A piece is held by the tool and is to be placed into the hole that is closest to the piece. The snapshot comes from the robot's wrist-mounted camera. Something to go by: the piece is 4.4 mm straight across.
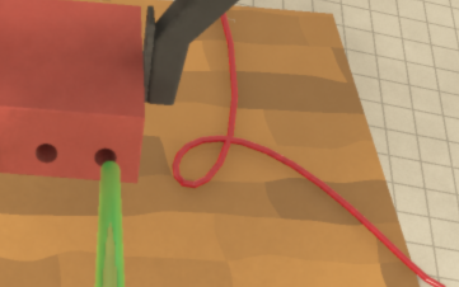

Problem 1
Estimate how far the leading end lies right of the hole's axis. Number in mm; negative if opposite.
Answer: 1.2
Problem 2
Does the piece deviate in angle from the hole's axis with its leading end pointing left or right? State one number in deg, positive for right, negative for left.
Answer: 0
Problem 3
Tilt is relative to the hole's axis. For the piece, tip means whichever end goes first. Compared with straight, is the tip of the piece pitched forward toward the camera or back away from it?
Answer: The tip is pitched back away from the camera.
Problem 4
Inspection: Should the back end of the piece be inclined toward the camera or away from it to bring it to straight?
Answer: The back end should be inclined 19° away from the camera.
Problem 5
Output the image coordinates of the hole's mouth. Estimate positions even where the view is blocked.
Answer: [105, 157]
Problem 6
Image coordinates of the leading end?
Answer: [110, 170]
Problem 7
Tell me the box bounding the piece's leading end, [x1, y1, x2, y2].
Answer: [100, 161, 119, 179]
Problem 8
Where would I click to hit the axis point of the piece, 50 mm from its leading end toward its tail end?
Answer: [110, 225]
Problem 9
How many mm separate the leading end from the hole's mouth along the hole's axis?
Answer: 4.9 mm
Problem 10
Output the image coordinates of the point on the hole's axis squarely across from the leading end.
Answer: [105, 168]
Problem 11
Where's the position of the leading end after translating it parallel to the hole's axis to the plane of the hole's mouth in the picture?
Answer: [110, 159]
